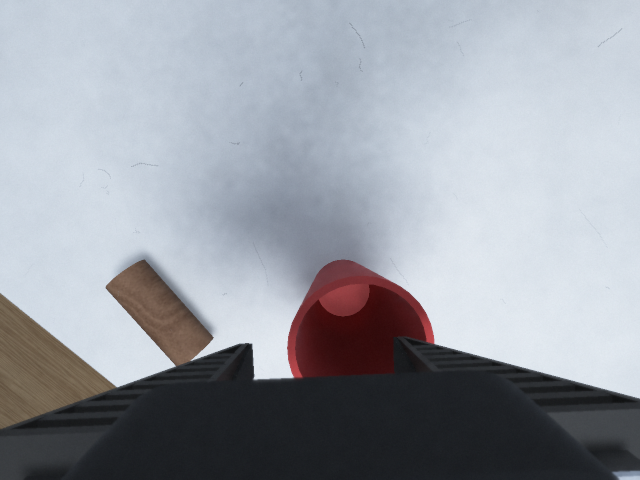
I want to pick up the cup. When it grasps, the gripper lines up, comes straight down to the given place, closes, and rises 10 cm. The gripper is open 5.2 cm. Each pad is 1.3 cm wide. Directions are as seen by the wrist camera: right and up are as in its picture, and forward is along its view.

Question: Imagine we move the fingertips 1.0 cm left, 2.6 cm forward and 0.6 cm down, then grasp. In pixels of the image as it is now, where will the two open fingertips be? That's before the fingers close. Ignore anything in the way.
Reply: [241, 353] and [358, 348]

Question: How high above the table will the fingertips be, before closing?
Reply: 11.0 cm

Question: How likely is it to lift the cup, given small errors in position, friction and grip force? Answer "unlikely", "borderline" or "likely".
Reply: borderline

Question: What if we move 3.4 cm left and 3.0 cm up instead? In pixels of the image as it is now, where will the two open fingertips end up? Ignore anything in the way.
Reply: [163, 278] and [303, 272]

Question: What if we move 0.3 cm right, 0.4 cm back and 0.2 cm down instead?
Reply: [261, 369] and [405, 363]
